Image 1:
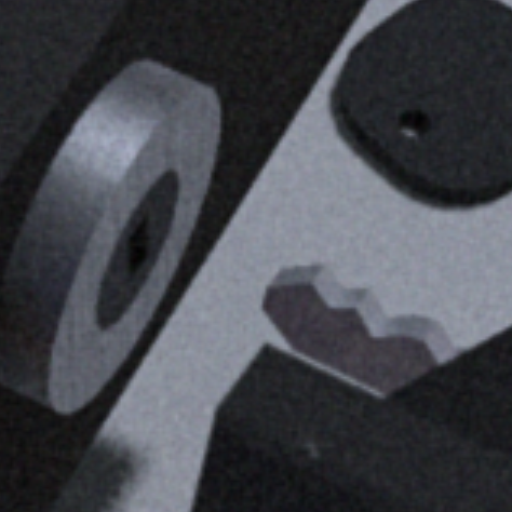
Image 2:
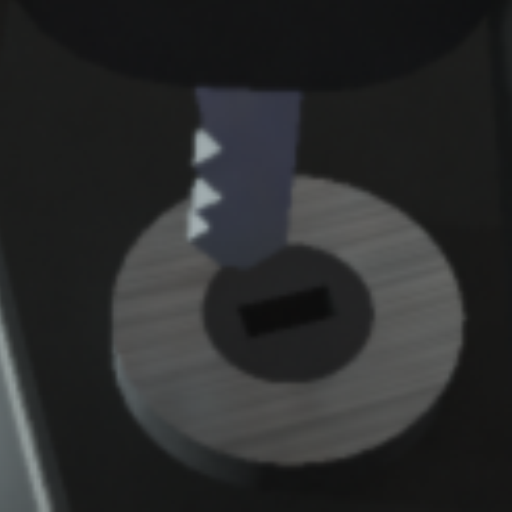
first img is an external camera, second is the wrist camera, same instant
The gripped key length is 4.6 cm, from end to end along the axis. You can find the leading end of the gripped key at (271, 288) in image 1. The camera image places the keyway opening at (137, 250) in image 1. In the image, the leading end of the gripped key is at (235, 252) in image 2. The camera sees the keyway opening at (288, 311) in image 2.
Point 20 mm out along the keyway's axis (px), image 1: (388, 369)
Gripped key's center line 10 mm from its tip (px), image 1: (401, 350)
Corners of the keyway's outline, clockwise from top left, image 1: (147, 209), (147, 260), (127, 290), (128, 239)
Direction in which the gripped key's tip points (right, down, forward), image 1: [-0.87, -0.38, 0.32]
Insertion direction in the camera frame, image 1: [-0.87, -0.38, 0.32]
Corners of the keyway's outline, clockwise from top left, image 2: (236, 307), (326, 284), (339, 315), (248, 338)
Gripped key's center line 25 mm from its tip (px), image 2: (248, 7)
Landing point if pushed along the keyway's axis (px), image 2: (231, 332)
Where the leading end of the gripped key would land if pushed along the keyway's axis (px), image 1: (133, 222)
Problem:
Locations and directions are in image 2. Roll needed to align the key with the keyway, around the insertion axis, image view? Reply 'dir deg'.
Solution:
ccw 19.5
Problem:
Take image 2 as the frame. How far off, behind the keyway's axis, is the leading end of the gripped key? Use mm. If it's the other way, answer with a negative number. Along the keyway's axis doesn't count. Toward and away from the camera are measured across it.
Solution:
-2.2
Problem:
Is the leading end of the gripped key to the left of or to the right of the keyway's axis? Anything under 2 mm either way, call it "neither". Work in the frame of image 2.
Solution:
Left
